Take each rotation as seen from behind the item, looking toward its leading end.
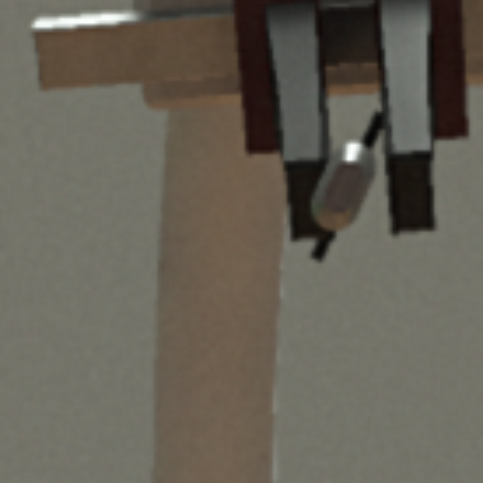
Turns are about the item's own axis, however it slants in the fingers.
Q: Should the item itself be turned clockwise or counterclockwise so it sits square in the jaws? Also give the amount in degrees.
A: 28 degrees clockwise
